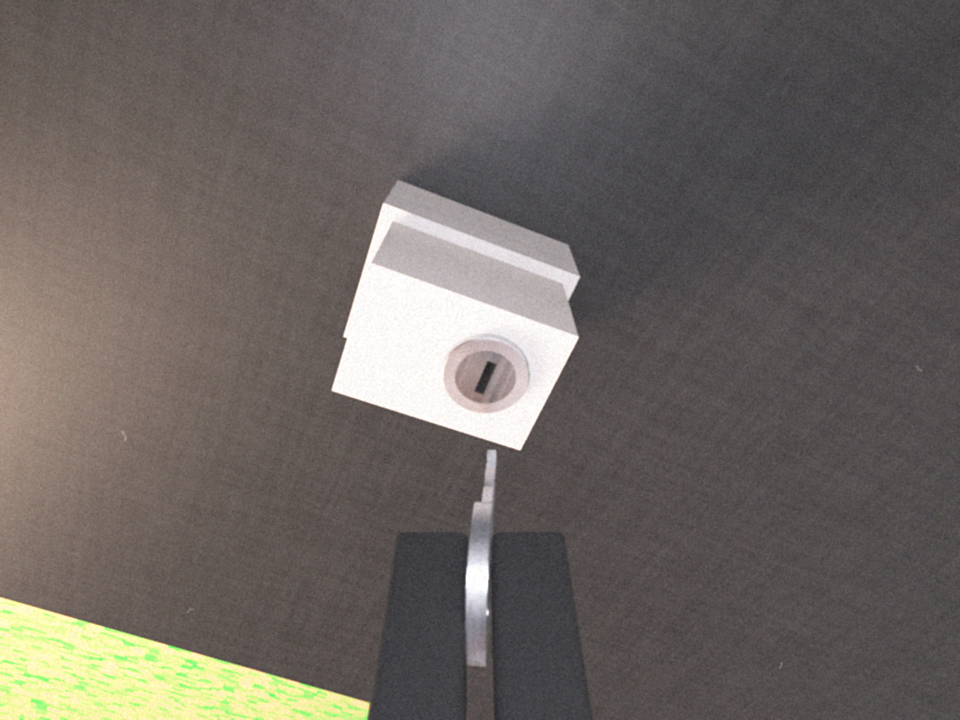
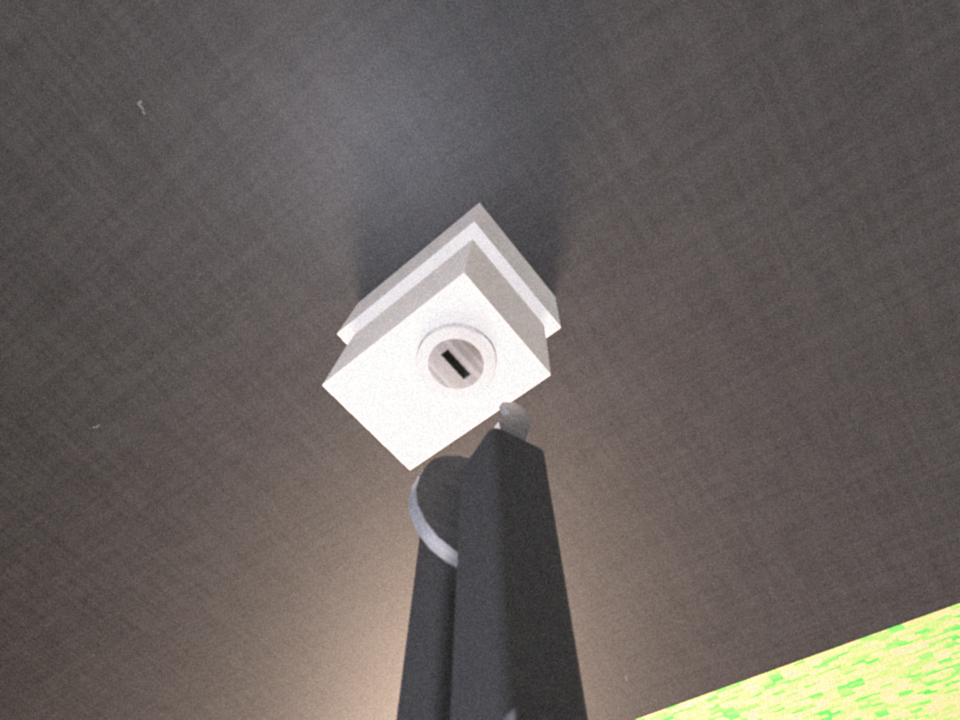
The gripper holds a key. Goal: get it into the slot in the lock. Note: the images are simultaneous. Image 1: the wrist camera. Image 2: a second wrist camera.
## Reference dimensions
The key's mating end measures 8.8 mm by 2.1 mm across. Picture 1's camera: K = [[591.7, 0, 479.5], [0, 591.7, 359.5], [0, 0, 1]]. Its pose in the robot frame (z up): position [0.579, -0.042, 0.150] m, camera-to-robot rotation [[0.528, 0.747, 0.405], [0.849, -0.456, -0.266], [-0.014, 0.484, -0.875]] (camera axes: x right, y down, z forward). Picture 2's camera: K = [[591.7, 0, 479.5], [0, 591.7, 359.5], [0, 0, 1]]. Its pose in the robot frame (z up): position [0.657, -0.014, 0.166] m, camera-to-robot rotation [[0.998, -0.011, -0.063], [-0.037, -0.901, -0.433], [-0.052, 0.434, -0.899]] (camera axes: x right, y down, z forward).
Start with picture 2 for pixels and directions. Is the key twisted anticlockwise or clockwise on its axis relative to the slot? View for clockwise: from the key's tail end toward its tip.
Anticlockwise
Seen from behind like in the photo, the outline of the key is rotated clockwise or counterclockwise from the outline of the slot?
counterclockwise
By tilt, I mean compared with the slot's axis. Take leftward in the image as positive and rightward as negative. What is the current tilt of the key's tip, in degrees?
-11°
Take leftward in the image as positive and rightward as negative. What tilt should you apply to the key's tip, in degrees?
11°
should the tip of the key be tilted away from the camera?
no
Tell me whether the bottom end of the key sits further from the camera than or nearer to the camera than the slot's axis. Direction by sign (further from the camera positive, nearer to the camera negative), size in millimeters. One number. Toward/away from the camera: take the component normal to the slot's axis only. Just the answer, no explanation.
6
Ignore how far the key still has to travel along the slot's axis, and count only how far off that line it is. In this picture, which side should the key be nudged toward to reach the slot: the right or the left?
It should be nudged toward the left.
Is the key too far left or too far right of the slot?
right
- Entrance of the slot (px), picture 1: [485, 377]
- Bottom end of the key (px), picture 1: [492, 460]
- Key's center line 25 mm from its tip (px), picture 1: [486, 519]
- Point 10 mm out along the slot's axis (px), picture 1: [485, 400]
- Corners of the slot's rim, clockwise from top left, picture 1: [487, 360], [497, 363], [483, 394], [473, 391]
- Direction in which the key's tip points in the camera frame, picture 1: [0.06, -0.32, 0.95]
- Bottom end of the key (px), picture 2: [516, 408]
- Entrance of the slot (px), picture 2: [455, 364]
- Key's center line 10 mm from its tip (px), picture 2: [509, 427]
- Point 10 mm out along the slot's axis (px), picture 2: [452, 382]
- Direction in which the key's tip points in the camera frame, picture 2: [0.23, -0.38, 0.90]
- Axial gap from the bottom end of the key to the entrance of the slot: 9 mm
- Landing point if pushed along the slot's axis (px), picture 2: [516, 390]
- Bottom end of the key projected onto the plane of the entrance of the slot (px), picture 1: [491, 436]
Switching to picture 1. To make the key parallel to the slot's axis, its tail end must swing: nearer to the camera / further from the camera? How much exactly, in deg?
10° further
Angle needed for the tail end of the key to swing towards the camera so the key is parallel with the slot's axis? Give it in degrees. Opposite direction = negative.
-10
